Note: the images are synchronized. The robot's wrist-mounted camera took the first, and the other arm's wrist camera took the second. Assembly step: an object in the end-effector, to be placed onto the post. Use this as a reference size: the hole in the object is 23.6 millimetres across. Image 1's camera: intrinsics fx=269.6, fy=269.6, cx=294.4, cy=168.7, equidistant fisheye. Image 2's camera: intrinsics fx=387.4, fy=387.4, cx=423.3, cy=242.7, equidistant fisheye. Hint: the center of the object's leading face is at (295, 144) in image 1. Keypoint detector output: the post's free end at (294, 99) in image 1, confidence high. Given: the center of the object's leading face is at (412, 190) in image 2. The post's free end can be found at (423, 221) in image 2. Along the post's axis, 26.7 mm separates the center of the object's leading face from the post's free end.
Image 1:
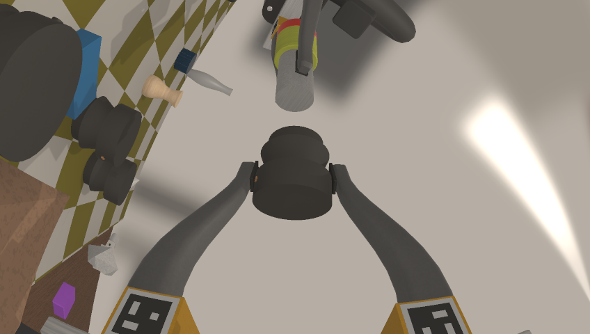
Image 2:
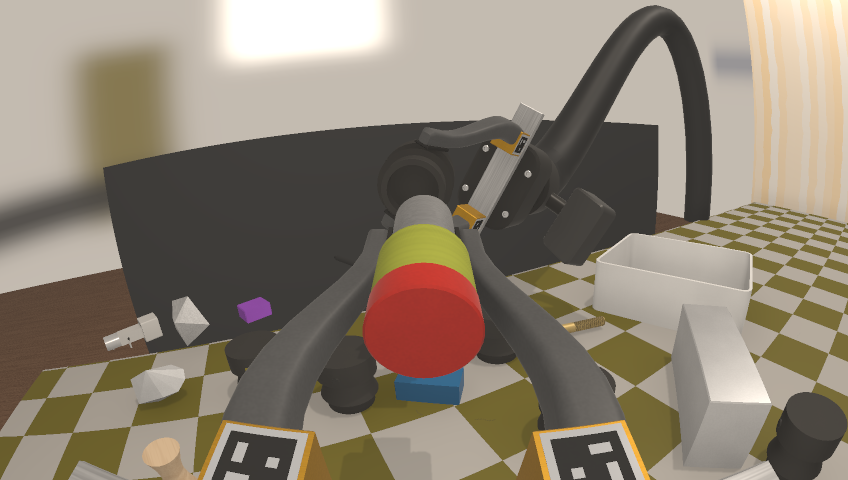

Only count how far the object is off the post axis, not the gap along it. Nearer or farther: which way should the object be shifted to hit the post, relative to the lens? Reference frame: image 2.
Farther
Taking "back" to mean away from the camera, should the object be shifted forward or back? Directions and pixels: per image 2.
back
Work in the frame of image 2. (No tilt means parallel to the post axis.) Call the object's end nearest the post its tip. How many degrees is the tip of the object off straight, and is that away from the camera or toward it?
4°, toward the camera
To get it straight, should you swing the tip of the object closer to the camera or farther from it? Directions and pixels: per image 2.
farther
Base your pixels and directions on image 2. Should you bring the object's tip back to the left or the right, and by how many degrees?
The right, 5°
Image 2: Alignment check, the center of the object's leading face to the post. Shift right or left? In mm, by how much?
5.2 mm right
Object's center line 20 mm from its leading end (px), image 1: (293, 175)
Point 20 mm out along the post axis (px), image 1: (293, 127)
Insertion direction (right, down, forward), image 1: [0.02, -0.88, 0.47]
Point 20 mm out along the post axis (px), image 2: (423, 203)
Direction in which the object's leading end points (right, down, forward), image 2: [-0.08, 0.38, -0.92]
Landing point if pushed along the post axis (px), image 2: (410, 212)
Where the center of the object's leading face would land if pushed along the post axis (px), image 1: (296, 106)
